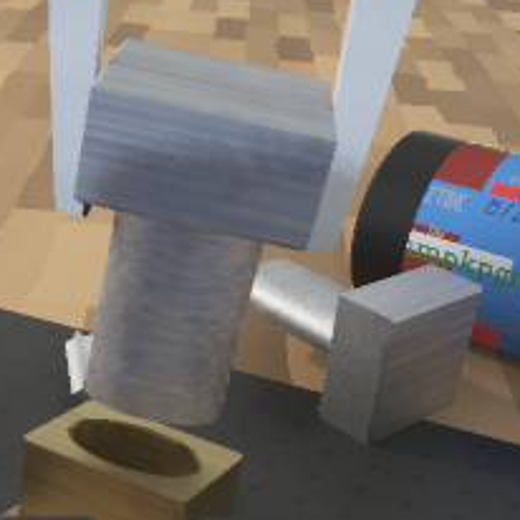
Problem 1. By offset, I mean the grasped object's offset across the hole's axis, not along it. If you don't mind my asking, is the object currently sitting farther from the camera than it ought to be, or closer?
farther
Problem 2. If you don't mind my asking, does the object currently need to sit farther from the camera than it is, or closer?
closer
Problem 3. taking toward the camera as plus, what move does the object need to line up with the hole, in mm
+6 mm
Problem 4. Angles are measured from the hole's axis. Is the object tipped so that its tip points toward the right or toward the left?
Its tip points toward the left.
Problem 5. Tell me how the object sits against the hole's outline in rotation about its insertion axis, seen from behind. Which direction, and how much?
Counterclockwise, 25 degrees
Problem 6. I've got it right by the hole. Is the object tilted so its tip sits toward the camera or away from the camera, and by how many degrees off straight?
Tip away from the camera, 5°
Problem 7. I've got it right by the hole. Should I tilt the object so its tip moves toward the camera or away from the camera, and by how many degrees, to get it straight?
Tip toward the camera, 5°
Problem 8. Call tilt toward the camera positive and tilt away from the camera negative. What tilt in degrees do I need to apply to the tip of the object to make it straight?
+5°
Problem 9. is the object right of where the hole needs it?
yes
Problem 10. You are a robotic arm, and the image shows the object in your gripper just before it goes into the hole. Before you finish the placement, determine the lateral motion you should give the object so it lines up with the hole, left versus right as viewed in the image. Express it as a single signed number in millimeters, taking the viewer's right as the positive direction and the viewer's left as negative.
-2 mm
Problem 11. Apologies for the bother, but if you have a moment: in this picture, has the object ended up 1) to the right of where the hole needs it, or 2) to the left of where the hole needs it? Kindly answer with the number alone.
1
